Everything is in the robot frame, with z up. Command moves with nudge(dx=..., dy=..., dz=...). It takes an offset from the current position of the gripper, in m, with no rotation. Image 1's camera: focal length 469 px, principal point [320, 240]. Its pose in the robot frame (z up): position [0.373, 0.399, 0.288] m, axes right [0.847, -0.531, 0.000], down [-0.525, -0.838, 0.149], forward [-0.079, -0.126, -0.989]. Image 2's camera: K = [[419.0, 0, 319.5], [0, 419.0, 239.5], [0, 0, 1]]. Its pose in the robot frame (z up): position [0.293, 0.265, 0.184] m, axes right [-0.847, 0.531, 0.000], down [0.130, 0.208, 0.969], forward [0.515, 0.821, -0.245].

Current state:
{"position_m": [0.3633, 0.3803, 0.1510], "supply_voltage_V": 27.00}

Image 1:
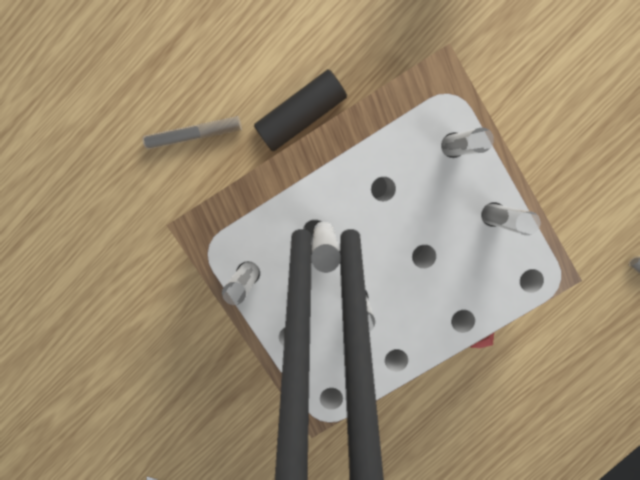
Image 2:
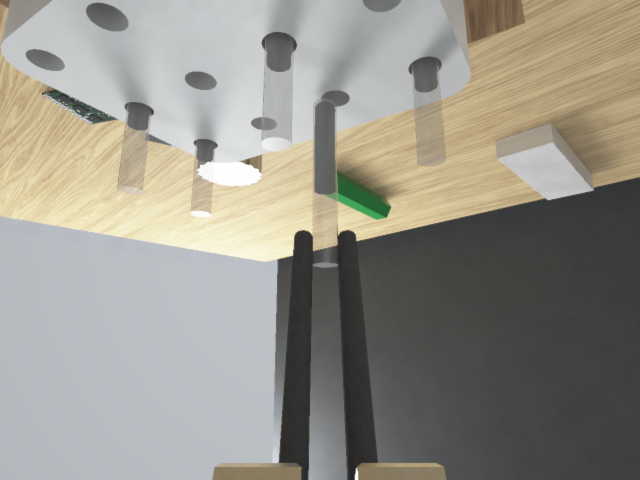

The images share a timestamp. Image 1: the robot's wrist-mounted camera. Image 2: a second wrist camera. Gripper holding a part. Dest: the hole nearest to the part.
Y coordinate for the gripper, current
0.3803

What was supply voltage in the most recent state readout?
27.00 V

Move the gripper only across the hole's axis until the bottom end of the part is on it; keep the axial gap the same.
nudge(dx=-0.0034, dy=0.0017, dz=0.0000)
